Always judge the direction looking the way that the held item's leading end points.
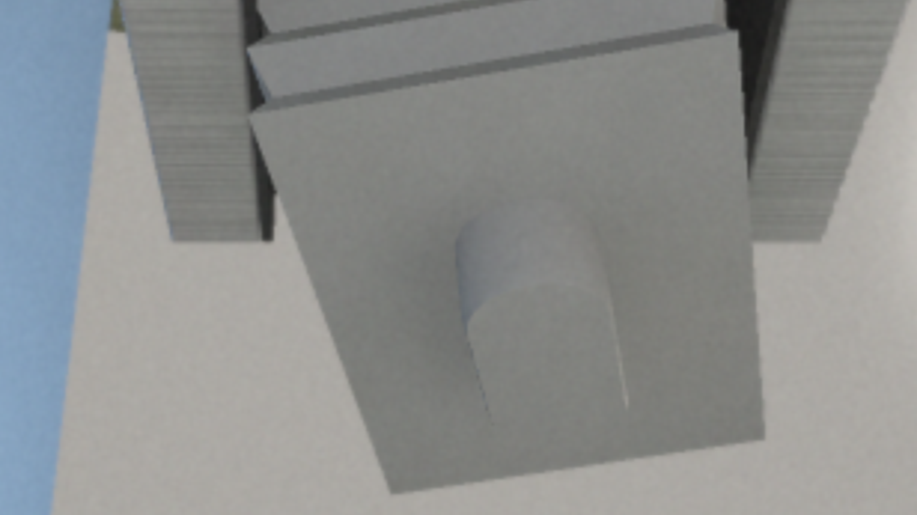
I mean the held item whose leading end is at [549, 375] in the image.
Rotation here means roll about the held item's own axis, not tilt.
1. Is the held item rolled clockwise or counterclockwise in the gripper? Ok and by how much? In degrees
Clockwise, 10.6°

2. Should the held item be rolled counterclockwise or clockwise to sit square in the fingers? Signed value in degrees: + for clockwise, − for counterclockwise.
-10.6
